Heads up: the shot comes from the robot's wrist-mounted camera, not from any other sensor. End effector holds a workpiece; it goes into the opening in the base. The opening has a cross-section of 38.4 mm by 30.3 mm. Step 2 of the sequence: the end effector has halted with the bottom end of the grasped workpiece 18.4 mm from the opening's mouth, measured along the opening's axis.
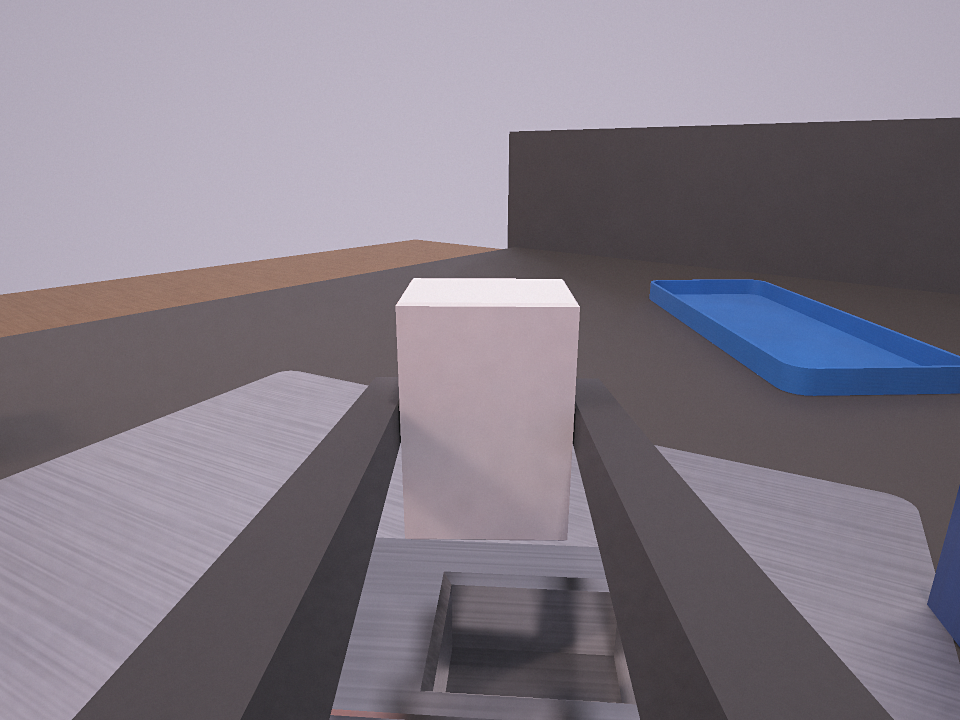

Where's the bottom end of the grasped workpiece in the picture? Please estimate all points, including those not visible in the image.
(486, 508)
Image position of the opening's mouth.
(536, 629)
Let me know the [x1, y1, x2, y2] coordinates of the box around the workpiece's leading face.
[408, 481, 564, 540]
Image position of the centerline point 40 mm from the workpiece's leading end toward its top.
(487, 333)
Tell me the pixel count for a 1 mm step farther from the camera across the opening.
3.5
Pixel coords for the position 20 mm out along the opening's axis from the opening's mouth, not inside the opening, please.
(539, 545)
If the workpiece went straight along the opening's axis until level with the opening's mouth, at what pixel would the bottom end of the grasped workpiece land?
(485, 578)
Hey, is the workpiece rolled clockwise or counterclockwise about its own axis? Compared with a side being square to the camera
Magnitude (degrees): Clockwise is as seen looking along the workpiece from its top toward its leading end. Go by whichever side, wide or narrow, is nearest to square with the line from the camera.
0°
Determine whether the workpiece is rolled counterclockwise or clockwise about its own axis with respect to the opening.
Counterclockwise
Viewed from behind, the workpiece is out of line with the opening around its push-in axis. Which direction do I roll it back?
Clockwise
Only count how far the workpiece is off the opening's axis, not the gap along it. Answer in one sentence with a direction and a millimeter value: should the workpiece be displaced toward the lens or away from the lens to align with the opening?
It should be displaced 15 mm toward the lens.
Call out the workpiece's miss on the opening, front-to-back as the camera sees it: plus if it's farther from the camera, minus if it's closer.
+15 mm
